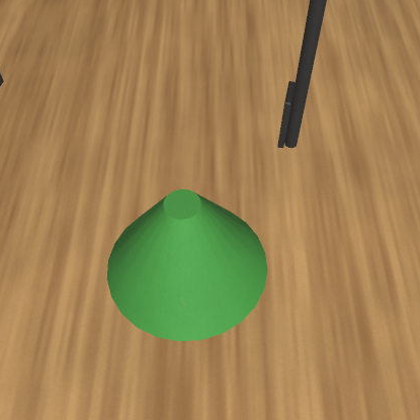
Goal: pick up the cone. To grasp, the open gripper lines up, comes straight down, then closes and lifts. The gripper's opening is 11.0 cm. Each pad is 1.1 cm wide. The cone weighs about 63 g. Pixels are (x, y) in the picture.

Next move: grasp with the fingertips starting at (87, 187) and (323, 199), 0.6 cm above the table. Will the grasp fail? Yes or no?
Yes
